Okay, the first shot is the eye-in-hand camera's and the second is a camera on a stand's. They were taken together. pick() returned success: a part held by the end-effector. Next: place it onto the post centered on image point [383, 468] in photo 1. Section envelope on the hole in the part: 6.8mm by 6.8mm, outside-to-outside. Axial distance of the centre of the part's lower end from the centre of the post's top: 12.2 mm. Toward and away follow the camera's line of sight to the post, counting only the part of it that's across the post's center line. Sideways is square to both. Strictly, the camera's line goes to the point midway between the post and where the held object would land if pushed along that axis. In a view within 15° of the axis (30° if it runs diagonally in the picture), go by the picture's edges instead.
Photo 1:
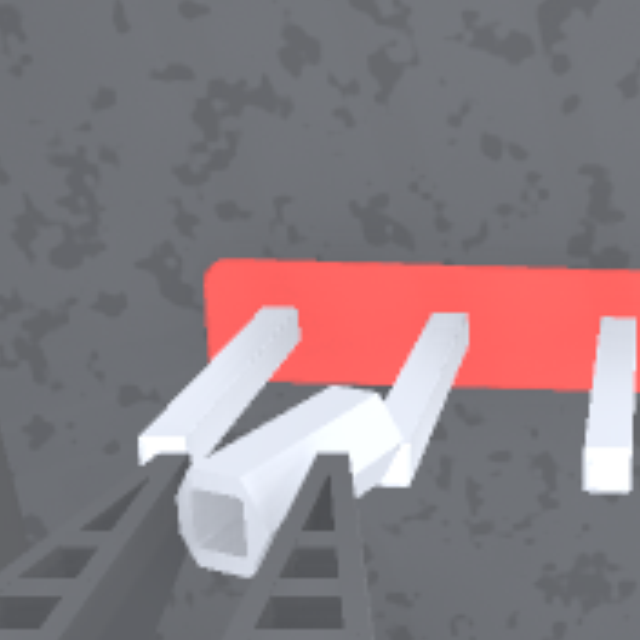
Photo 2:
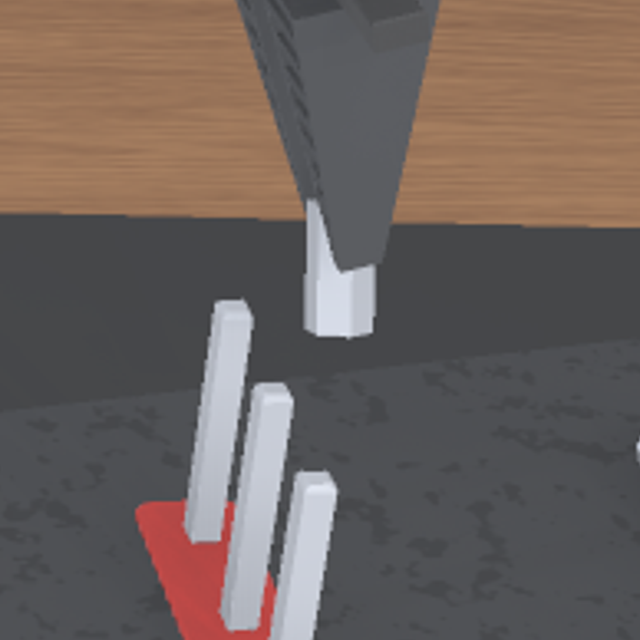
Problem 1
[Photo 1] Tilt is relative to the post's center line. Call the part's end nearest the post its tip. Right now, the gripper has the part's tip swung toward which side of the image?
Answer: Right
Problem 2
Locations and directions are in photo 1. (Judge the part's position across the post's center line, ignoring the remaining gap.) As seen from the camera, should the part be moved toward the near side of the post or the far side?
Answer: far
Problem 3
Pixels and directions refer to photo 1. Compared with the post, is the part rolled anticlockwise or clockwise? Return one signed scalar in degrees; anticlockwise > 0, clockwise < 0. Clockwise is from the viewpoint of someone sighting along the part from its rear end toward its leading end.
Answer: 2
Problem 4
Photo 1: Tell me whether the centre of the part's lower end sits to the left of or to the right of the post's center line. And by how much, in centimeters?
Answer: left, 0.49 cm
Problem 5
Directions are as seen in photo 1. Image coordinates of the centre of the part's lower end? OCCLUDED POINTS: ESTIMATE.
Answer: (359, 431)
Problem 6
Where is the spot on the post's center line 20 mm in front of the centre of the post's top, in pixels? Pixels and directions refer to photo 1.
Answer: (347, 545)
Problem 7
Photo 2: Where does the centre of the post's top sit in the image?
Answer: (274, 388)
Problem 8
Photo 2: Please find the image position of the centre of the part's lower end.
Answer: (338, 331)
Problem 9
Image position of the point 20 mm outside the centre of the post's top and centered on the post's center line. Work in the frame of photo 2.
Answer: (288, 298)
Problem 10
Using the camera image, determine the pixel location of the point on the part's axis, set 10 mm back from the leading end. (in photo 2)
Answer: (340, 278)
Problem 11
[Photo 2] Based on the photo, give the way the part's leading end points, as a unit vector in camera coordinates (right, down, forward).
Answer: [0.00, 0.98, 0.18]
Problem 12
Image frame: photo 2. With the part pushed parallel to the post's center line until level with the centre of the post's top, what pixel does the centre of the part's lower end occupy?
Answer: (329, 386)
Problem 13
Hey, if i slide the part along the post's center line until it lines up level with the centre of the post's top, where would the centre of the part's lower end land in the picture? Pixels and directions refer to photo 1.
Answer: (381, 391)
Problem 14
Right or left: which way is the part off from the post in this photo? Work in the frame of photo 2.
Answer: It's off to the right.
